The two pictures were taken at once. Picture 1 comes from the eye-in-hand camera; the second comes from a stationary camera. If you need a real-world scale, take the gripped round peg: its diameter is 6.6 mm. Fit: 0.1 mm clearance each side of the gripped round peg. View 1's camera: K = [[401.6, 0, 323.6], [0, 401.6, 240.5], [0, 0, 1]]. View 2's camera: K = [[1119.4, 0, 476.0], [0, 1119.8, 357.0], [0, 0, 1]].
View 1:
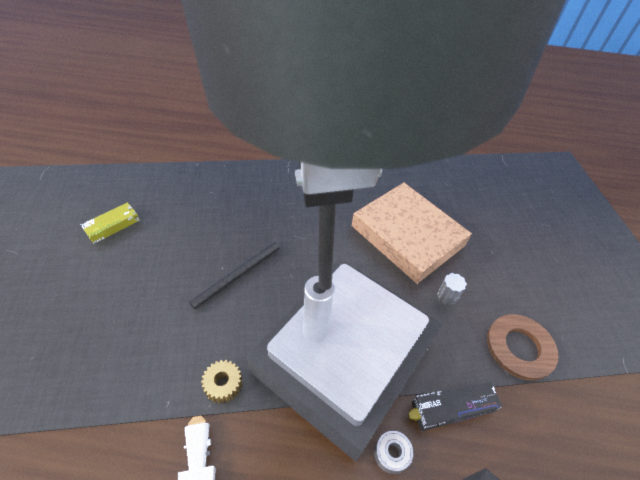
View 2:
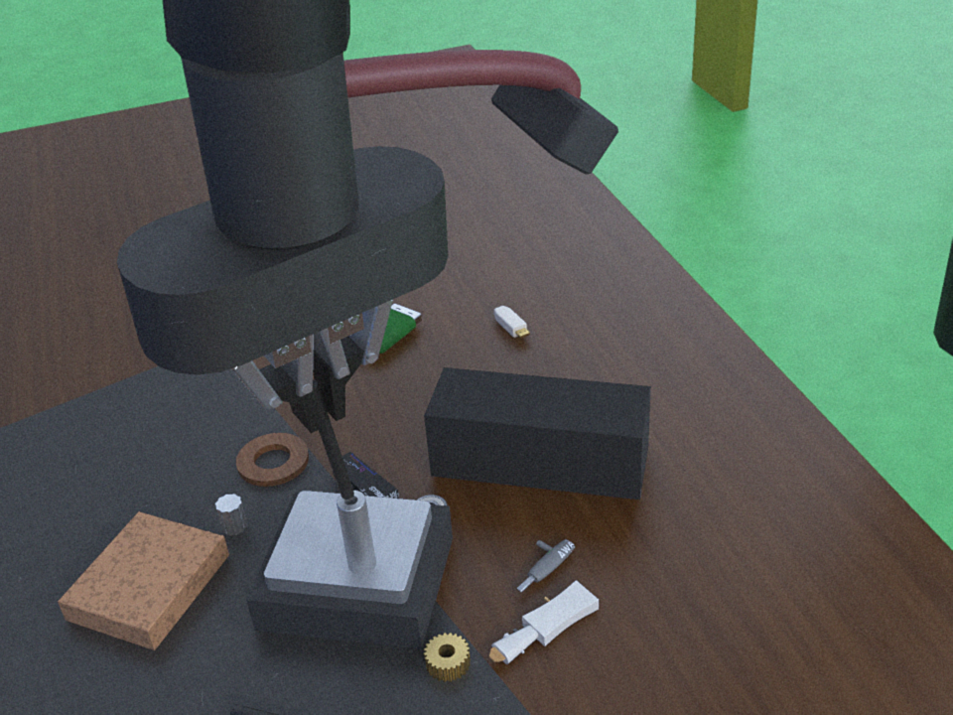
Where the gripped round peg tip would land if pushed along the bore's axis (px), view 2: (348, 497)
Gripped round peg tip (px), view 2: (347, 494)
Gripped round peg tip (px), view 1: (325, 284)
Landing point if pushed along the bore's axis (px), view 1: (324, 287)
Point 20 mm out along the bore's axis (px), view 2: (345, 469)
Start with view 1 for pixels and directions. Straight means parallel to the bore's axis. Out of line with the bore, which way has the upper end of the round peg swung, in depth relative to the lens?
Away from the lens
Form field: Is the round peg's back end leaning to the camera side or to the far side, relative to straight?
The back end leans 6.5° to the far side.
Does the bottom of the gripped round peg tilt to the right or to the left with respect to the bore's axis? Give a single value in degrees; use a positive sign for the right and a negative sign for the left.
+3.1
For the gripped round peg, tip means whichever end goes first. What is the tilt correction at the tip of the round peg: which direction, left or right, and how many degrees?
Left, 3.1°
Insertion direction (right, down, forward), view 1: [-0.06, 0.62, 0.78]
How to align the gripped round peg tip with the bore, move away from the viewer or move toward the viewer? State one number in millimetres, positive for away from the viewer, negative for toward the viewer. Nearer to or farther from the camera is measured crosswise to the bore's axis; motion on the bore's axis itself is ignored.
-0.6
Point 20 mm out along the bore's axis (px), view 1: (322, 263)
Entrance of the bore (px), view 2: (350, 500)
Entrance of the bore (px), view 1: (319, 287)
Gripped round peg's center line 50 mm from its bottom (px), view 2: (323, 423)
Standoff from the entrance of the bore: 2.0 mm
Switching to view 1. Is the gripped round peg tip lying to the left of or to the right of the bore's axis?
Right
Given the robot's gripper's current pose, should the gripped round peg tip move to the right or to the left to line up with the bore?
Left
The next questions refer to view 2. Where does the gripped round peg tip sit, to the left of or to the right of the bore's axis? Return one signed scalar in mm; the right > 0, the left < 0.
-1.0
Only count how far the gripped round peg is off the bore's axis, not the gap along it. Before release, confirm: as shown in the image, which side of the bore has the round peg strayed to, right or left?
Left
